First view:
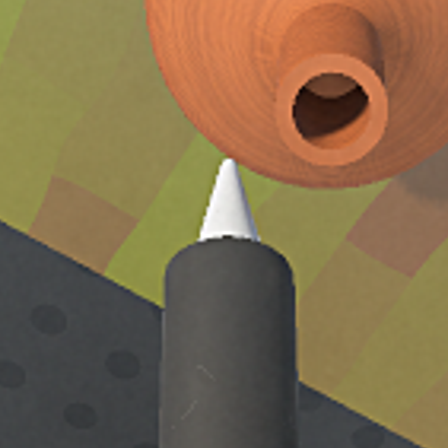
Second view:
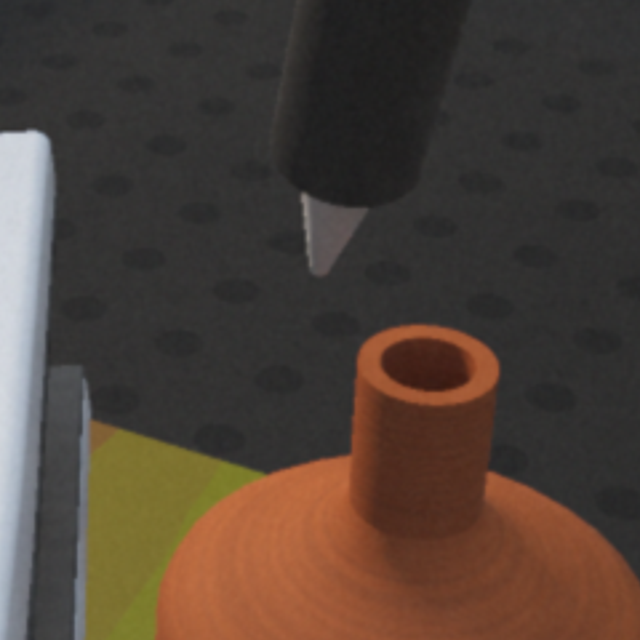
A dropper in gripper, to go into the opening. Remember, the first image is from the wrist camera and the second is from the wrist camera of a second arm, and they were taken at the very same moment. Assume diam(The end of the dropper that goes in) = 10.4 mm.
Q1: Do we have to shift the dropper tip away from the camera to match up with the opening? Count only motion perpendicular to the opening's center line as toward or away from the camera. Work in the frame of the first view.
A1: No
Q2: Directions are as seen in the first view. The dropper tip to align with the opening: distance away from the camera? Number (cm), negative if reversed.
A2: -0.21
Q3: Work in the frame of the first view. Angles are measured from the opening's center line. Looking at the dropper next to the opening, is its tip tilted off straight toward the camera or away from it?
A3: Its tip is tilted off toward the camera.
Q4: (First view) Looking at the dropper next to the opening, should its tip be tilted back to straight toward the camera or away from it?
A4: Its tip should be tilted back away from the camera.
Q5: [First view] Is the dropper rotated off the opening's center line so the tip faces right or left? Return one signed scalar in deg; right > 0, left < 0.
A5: -4
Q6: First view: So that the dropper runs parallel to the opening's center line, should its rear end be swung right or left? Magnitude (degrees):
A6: 4 degrees left
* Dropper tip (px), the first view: (229, 165)
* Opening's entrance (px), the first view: (331, 112)
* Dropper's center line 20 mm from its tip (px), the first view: (229, 280)
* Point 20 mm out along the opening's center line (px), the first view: (332, 175)
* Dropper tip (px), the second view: (319, 268)
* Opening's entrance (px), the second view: (428, 364)
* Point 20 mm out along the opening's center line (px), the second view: (441, 220)
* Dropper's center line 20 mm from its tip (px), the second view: (347, 150)
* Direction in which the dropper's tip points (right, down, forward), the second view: [-0.04, 0.65, 0.76]
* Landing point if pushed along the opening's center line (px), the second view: (312, 375)
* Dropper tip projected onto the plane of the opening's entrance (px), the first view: (235, 118)
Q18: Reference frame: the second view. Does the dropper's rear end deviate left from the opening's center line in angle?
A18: No
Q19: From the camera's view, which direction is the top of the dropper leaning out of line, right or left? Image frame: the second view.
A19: Right
